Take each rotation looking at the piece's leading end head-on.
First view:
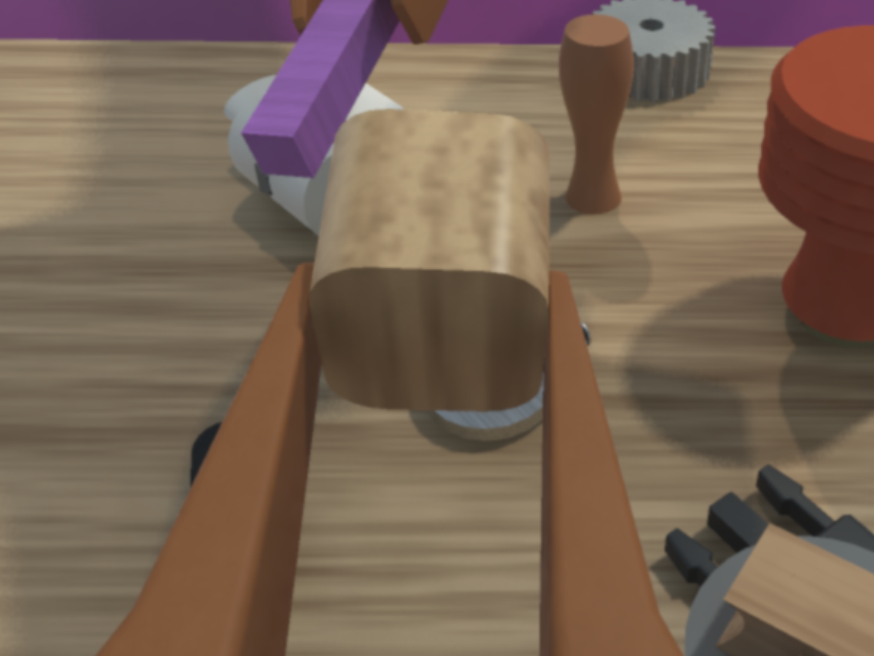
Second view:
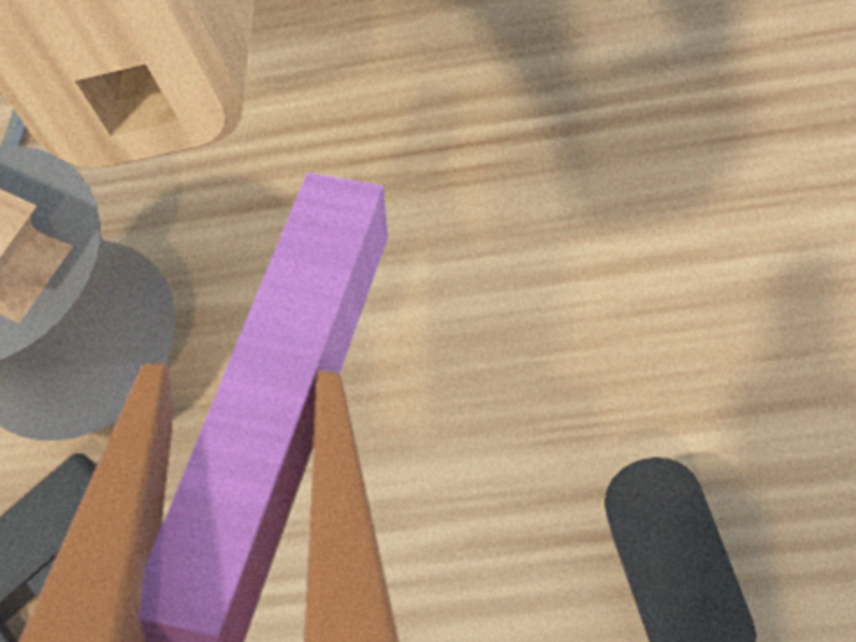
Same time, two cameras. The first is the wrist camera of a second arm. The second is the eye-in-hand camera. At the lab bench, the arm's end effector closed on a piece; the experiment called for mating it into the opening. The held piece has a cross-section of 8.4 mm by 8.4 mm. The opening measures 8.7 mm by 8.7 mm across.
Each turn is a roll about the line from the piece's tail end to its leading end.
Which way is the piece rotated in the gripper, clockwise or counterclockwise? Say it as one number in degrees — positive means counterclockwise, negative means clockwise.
-7
